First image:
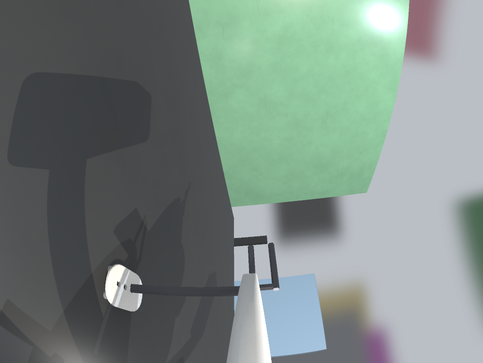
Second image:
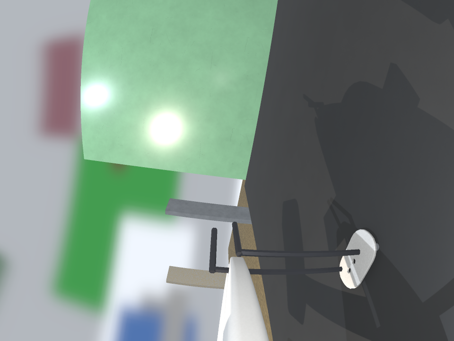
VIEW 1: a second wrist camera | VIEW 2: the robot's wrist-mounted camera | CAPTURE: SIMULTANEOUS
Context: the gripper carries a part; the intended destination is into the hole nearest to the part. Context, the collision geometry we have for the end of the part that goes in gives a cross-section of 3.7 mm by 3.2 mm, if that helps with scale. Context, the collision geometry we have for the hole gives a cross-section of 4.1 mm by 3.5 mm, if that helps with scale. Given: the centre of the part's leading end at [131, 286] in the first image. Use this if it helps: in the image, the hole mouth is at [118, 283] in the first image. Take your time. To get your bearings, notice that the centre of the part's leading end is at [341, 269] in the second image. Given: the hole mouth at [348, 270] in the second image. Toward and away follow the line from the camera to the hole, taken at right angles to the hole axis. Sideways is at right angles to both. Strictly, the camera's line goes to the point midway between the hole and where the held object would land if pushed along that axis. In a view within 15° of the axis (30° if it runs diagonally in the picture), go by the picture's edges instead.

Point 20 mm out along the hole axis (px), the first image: [147, 286]
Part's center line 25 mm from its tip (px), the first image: [169, 289]
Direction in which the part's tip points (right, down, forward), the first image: [-0.99, 0.09, 0.06]
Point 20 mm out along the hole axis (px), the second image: [324, 272]
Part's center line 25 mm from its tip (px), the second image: [308, 271]
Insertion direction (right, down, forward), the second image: [0.99, 0.12, 0.08]
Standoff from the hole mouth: 8 mm
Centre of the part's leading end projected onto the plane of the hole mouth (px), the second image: [350, 268]
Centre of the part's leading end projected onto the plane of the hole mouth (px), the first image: [120, 285]
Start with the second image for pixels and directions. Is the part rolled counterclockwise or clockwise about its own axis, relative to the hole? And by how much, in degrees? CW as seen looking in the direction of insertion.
Unclear from this view: somewhere between 55.0 deg clockwise and 11.0 deg clockwise. A closer look or another angle would help.
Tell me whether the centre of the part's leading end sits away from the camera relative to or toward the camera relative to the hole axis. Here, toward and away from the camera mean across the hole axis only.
Toward
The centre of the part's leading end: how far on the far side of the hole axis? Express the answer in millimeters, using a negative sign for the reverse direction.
-2
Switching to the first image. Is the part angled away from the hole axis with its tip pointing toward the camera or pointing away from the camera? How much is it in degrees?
0.0 deg
